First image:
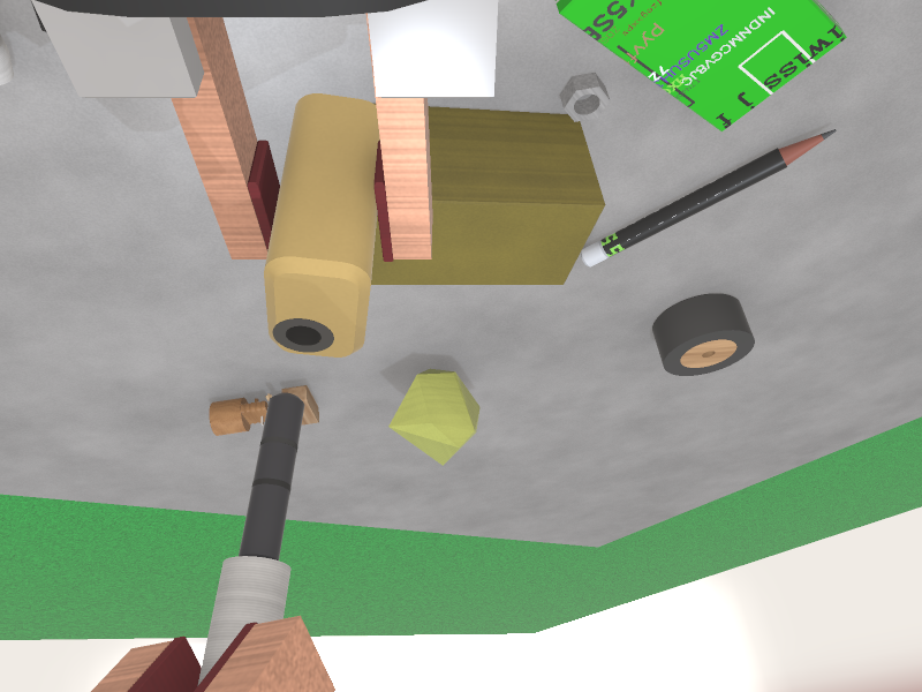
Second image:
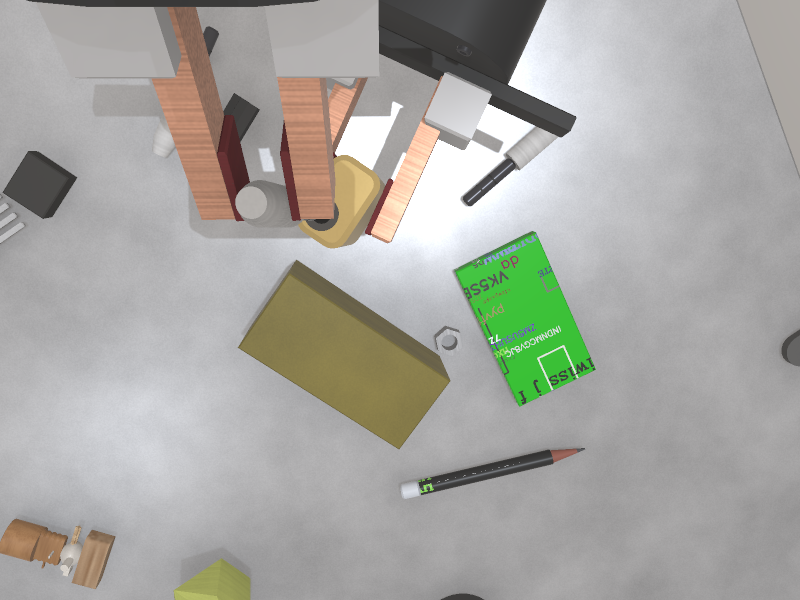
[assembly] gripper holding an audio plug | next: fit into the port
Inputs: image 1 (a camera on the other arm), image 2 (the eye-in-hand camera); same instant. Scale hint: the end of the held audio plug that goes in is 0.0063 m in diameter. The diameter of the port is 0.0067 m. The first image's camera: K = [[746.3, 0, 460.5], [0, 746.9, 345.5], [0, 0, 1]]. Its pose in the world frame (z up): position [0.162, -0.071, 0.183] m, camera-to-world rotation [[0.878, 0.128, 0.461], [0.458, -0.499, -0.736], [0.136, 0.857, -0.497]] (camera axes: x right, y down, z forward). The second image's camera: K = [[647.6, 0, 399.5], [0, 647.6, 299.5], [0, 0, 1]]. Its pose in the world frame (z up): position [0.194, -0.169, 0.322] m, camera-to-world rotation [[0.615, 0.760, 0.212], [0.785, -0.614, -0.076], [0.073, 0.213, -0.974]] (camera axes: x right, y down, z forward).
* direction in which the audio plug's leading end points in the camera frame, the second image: [0.07, -0.11, 0.99]
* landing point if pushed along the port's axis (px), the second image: (318, 211)
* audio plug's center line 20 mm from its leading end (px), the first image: (268, 505)
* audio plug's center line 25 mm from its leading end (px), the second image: (292, 208)
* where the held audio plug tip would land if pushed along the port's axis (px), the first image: (297, 335)
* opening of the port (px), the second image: (321, 213)
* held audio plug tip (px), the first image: (287, 398)
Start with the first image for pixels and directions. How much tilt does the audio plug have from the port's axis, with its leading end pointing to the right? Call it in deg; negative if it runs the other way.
+2
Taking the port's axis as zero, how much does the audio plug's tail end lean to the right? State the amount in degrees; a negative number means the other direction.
-2
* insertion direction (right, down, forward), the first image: [0.01, -0.84, 0.55]
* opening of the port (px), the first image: (303, 335)
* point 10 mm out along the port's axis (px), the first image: (296, 381)
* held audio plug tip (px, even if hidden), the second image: (311, 210)
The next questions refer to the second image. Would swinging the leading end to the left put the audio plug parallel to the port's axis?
yes
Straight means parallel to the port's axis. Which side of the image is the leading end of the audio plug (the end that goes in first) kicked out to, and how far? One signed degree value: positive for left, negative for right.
-2°
